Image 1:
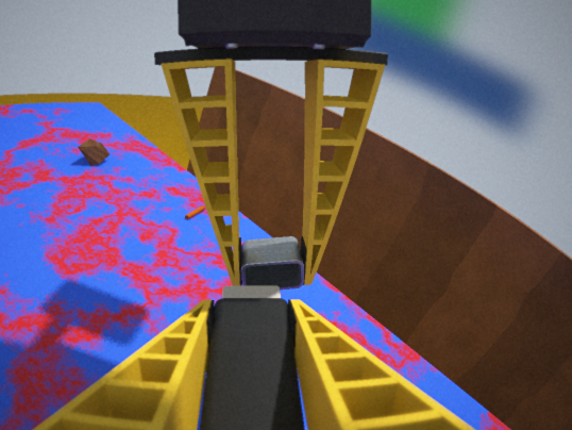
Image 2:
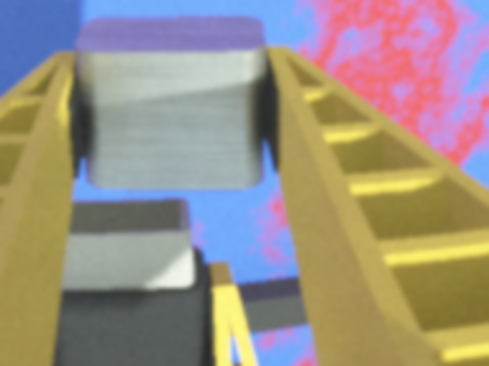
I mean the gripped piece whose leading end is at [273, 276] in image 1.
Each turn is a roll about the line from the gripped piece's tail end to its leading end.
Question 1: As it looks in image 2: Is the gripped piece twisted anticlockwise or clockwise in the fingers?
clockwise
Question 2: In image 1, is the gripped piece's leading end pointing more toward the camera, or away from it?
toward
